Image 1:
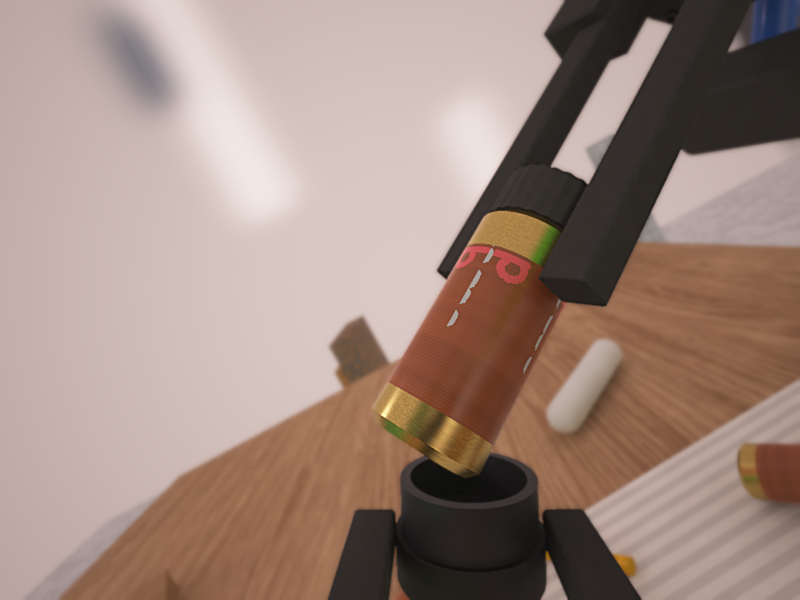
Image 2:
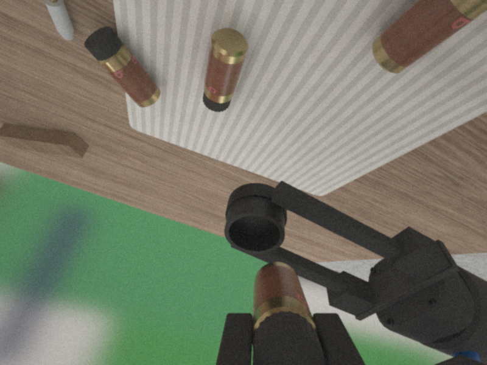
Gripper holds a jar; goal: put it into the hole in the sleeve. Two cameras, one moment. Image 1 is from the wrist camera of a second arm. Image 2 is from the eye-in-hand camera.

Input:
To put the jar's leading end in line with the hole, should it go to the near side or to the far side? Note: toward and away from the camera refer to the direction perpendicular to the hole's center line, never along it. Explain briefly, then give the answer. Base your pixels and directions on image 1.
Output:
Image 1: leading end at [419, 448], hole at [467, 475]
Image 2: leading end at [276, 282], hole at [254, 234]
Let g be the gap along the axis, d the offset away from image 1's camera, and s the offset to the right in image 1
s ≈ -11.0 mm
In image 1 it looks 4.9 mm out along the axis: 0.92 g + 0.39 d + 0.02 s = 4.9
In image 2 it looks 15.5 mm across the axis (right is positive): -0.87 d + 0.49 s = 15.5
Solving: g = 15.7 mm, d = -24.0 mm
=> far side

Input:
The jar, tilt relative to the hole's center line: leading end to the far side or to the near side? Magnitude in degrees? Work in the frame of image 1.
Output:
near side, 19 degrees

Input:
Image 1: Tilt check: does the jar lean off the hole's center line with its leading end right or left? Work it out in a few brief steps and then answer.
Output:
Leading end at [419, 448]
50 mm back along its center line: [525, 254]
If it were straight, that would be at [413, 210]
The difference has a component of 114.9 px right
At about 4.52 px/mm, that's 114.9 / 4.52 = 25.4 mm
Its rear end leans asin(25.4 / 50) = 31° that way, so its leading end points left
=> left
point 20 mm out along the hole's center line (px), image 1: [465, 398]
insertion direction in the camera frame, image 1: [0.03, 1.00, 0.00]
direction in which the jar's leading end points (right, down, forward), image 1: [-0.51, 0.83, -0.24]
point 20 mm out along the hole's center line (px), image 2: [251, 263]
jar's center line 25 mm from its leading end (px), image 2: [279, 304]
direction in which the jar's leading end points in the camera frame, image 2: [0.04, -0.02, 1.00]
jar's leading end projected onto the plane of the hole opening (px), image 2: [276, 260]
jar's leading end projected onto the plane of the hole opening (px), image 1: [421, 523]
